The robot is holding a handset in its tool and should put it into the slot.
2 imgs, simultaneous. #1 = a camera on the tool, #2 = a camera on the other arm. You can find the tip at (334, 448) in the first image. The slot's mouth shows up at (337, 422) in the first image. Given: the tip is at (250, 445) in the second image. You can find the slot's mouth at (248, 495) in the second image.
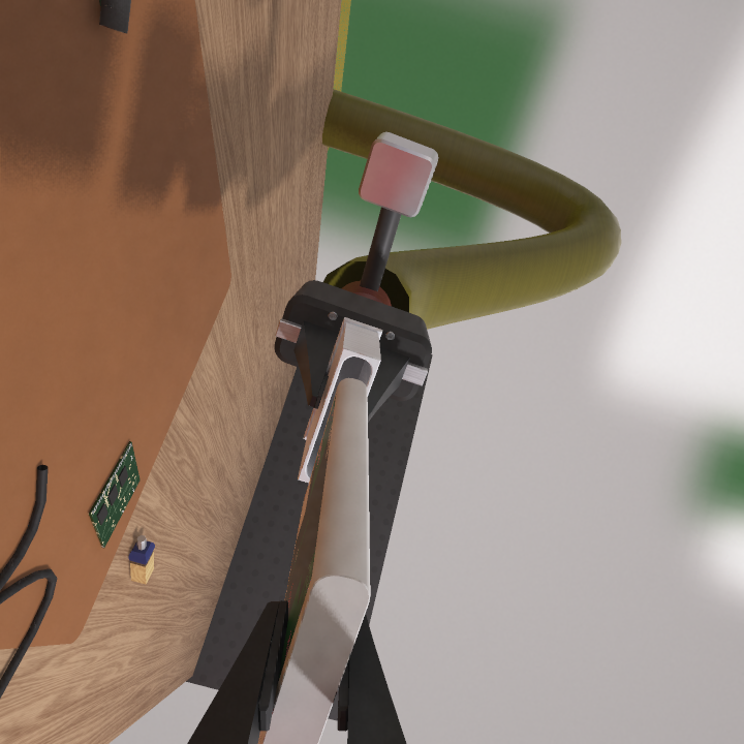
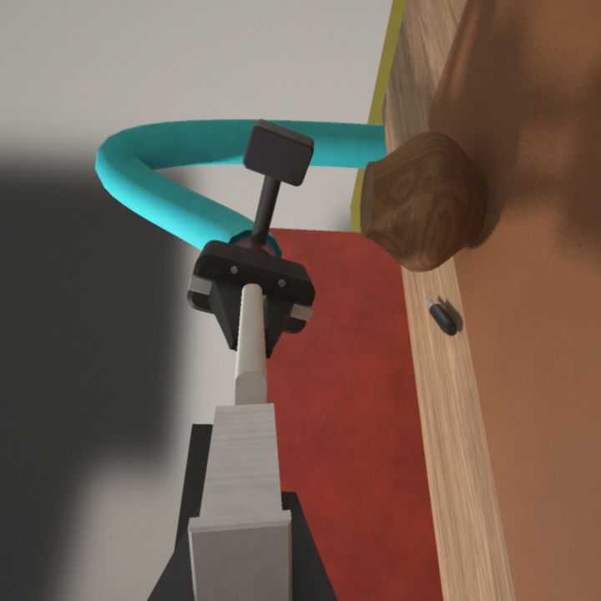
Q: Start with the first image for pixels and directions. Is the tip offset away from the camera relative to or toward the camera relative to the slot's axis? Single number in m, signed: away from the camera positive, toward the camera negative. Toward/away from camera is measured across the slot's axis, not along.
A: -0.0001
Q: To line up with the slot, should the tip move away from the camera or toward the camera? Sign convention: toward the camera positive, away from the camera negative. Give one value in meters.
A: -0.0001
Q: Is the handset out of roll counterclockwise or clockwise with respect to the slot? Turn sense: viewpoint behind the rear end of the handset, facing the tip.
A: counterclockwise
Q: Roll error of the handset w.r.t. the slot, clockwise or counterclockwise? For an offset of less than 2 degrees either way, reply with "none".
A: counterclockwise
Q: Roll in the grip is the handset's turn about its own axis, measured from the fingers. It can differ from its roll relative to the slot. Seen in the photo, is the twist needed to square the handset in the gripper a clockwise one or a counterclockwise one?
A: It's a counterclockwise twist.
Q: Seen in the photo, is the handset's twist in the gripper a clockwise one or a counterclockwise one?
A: It's a clockwise twist.
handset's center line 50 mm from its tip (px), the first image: (325, 525)
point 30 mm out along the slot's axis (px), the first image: (334, 455)
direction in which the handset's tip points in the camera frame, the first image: [-0.03, -0.31, 0.95]
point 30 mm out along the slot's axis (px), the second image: (249, 437)
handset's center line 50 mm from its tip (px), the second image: (251, 378)
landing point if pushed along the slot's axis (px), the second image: (249, 495)
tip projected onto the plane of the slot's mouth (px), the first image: (337, 421)
